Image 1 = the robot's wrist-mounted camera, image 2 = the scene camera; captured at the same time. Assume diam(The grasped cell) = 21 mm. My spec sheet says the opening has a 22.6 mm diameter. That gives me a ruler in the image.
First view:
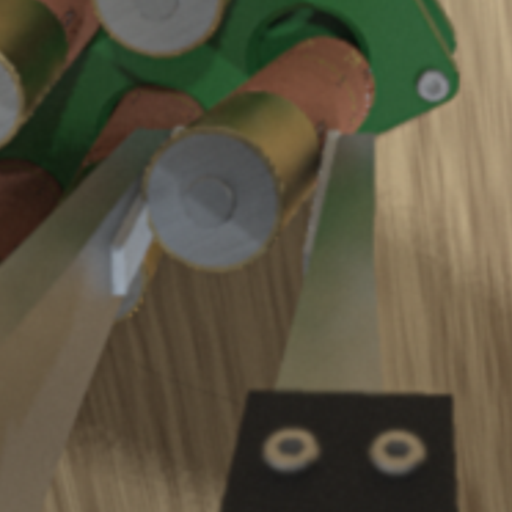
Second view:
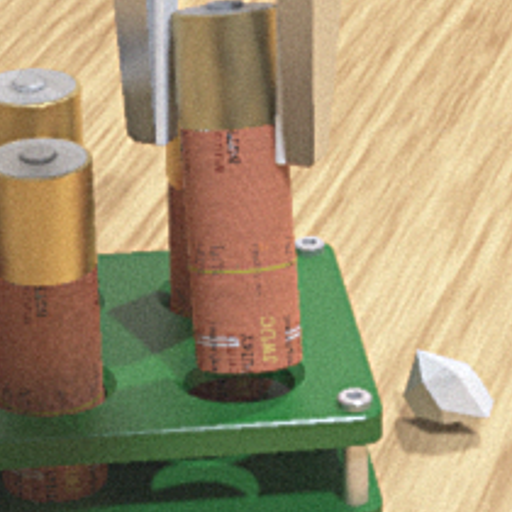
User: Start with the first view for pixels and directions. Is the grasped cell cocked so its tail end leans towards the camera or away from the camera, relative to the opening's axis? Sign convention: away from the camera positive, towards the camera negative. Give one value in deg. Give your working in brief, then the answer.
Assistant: Leading end at (324, 87)
50 mm back along its center line: (253, 158)
If it were straight, that would be at (297, 223)
The difference has a component of 48.9 px towards the camera
At about 5.54 px/mm, that's 48.9 / 5.54 = 8.8 mm
Its tail end leans asin(8.8 / 50) = 10° that way, so its leading end points away from the camera
Final answer: -10
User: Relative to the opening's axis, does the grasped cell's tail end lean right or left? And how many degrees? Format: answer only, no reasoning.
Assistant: Left, 11 deg
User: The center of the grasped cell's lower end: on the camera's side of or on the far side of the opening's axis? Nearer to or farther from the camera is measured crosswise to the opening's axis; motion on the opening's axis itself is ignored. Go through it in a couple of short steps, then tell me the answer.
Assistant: The first view: leading end at (324, 87), opening at (307, 61)
The second view: leading end at (249, 362), opening at (238, 373)
Let g be the gap along the axis, d the offset away from the first view's camera, and s the offset to the right in the first view
s ≈ 4.6 mm
In the first view it looks 4.2 mm out along the axis: 0.42 g + 0.91 d - 0.02 s = 4.2
In the second view it looks 2.0 mm out along the axis: 0.89 g - 0.36 d - 0.26 s = 2.0
Solving: g = 4.6 mm, d = 2.6 mm
Final answer: Far side
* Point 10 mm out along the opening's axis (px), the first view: (302, 82)
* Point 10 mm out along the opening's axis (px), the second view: (237, 328)
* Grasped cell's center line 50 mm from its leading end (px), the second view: (232, 111)
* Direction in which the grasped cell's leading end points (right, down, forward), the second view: [0.07, 0.97, 0.21]
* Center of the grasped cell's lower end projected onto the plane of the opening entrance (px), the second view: (249, 383)
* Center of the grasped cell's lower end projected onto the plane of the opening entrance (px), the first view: (326, 77)
